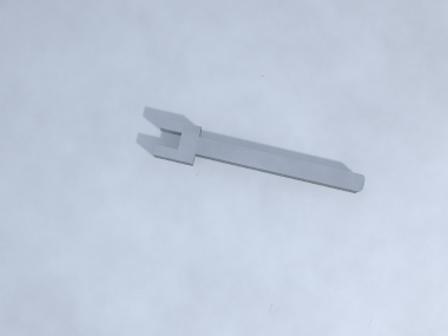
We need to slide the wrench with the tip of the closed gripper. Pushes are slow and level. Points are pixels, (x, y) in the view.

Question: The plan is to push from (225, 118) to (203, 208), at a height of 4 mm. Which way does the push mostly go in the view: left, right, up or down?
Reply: down

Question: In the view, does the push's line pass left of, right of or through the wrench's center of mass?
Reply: Left of it

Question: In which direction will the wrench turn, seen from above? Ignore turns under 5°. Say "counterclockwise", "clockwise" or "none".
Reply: counterclockwise
